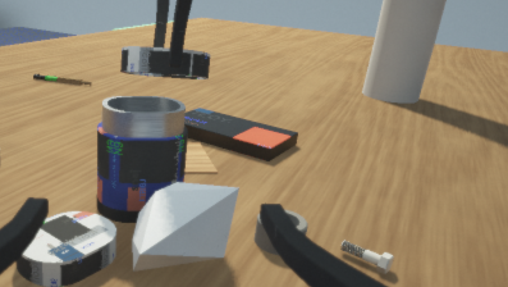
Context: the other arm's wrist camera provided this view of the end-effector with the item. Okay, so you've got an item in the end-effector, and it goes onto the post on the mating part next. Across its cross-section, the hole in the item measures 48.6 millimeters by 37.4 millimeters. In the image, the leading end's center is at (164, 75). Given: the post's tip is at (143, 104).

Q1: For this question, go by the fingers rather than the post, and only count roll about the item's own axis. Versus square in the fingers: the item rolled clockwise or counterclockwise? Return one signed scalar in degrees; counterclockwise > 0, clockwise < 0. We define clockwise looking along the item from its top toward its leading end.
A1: -23
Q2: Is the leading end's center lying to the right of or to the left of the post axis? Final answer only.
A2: Right
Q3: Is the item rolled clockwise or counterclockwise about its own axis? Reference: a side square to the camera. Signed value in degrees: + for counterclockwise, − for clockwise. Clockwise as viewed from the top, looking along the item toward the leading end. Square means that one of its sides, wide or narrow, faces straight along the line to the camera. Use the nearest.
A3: -11
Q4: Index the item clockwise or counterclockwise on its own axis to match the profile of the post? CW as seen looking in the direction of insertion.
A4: Counterclockwise
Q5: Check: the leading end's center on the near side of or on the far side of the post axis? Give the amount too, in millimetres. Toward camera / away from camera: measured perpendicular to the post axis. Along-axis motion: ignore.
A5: Can't tell exactly from this view: somewhere between 3 mm to the far side and 15 mm to the far side. I'd look again from closer, or from another side.
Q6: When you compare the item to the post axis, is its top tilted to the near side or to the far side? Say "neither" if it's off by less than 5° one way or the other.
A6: Far side
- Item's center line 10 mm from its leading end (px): (165, 58)
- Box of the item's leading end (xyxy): [120, 71, 208, 79]
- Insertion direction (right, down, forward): [-0.06, 0.91, 0.40]
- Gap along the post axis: 14 mm
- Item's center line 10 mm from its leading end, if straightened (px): (165, 58)
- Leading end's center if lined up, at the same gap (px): (145, 79)
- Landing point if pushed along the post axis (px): (163, 100)
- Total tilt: 15°
